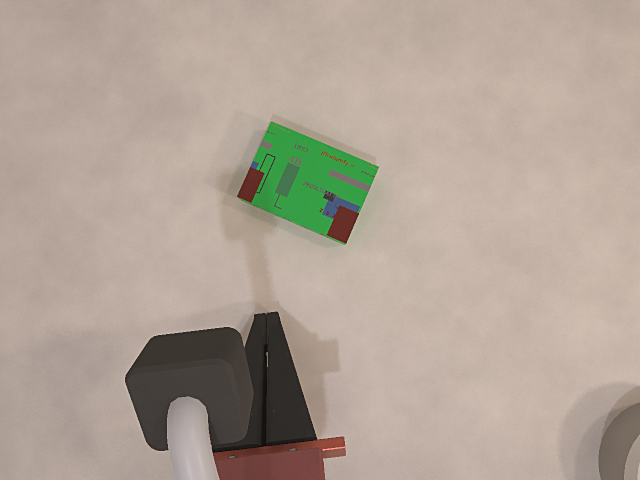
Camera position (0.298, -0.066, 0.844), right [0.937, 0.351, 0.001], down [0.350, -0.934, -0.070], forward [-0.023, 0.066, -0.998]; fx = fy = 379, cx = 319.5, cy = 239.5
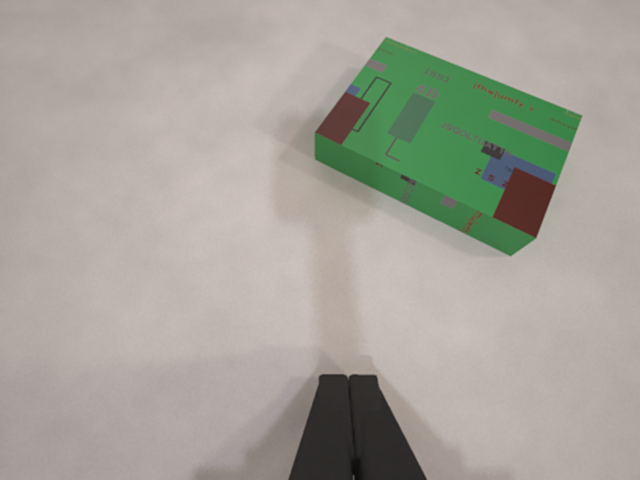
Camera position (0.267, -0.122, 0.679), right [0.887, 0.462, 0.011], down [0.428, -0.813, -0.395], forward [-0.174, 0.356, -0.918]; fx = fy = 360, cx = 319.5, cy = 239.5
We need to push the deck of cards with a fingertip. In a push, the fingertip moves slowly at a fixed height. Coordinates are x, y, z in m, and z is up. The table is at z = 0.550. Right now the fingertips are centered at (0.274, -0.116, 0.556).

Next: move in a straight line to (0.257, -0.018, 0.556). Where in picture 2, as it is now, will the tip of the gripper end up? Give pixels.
(409, 144)

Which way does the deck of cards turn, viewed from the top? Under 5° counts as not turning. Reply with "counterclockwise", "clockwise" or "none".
clockwise

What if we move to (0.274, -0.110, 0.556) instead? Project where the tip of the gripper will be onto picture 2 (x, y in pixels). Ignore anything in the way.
(354, 370)

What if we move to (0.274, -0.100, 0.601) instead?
(395, 312)

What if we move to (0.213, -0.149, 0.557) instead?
(124, 388)

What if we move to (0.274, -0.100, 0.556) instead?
(367, 342)
